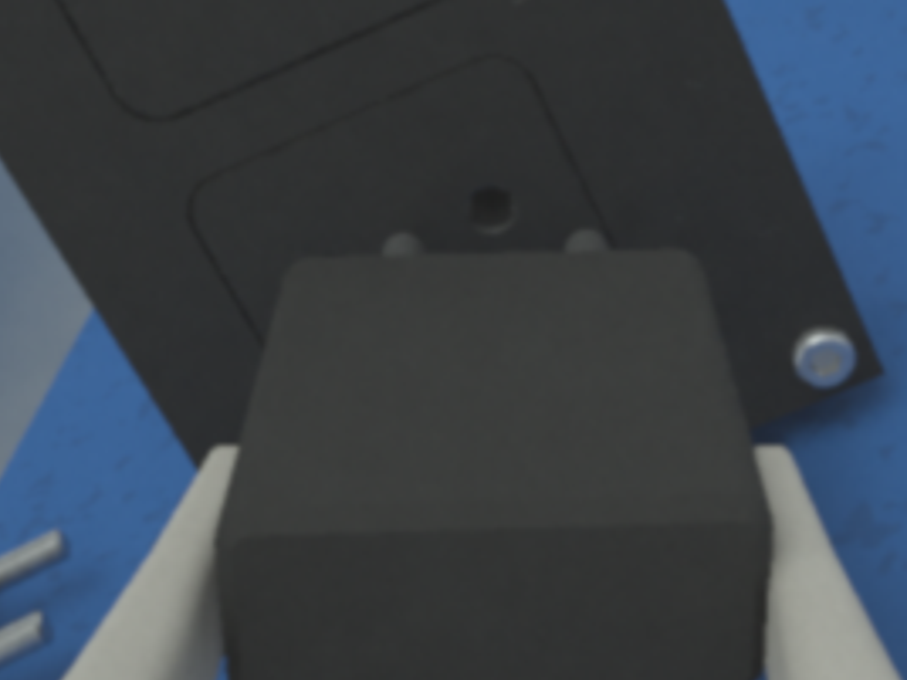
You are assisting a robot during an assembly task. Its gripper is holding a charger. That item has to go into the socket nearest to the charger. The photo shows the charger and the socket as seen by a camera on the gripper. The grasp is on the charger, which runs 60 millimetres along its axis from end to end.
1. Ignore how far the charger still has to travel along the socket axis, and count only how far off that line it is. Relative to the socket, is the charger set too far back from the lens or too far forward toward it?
Too far forward toward the lens, 0.8 mm.
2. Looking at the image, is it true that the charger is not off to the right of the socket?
No
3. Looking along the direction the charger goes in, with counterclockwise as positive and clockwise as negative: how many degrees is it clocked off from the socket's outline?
-24°
